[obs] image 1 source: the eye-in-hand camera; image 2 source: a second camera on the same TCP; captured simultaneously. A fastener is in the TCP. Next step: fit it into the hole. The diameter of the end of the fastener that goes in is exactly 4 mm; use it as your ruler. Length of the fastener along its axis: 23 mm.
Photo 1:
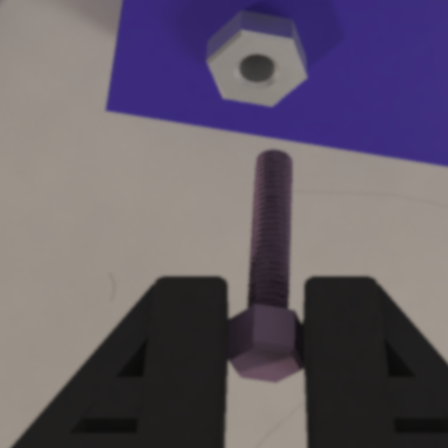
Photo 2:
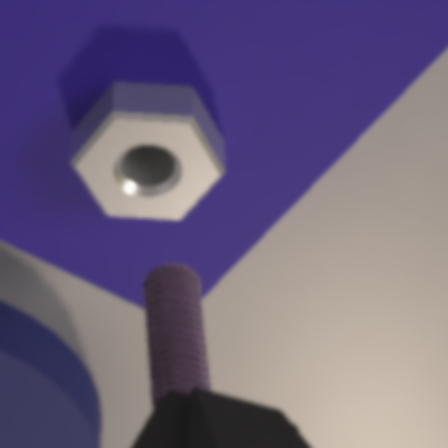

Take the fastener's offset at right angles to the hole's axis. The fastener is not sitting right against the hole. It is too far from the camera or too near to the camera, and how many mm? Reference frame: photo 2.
Too near to the camera, by 1.4 mm.
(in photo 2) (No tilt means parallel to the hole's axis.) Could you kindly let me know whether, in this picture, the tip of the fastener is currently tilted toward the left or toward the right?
The tip is tilted toward the left.
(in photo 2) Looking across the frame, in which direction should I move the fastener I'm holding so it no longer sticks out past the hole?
To the left.
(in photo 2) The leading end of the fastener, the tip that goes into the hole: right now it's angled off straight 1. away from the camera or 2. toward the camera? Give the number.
2
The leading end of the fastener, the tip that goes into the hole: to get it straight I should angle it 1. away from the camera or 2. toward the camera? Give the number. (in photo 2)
1
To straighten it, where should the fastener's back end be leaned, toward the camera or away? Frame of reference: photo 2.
It should be leaned toward the camera.
